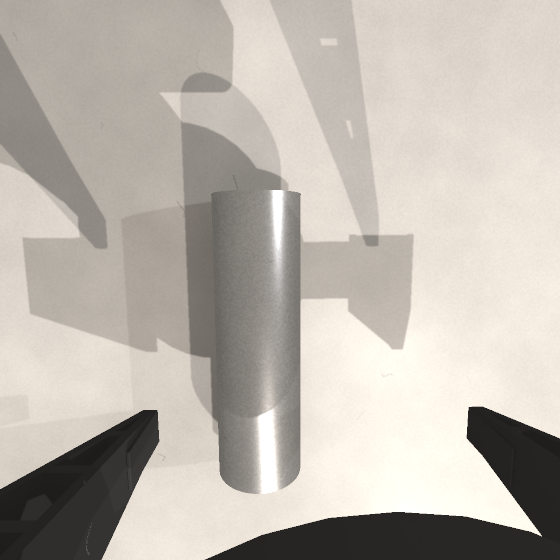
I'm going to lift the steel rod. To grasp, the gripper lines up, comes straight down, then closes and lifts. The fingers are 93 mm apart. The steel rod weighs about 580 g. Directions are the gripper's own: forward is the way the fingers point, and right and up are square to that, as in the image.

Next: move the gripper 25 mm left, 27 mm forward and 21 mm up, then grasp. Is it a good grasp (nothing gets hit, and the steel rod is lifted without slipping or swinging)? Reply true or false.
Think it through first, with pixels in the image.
Open fingertips: [111, 332] and [365, 330]
Their height above the table: 14 mm
Way in: clear.
The fingers overlap it by 17 mm from their tips.
Width at the pads: 30 mm
Once gripped, the pads press on it head-on.
Weight: about 580 g
Center of mass: [258, 336], 2 mm horizontally from the middle of where it's gripped
The pads can hold that.
Answer: true

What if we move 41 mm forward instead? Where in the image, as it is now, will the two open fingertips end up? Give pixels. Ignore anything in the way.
[190, 373] and [416, 371]

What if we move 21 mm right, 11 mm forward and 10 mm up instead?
[233, 380] and [517, 377]

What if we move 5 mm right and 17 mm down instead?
[176, 476] and [479, 472]

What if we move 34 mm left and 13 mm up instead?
[42, 384] and [356, 381]

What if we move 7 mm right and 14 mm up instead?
[178, 380] and [492, 377]

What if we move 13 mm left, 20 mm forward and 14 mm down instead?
[143, 432] and [401, 430]
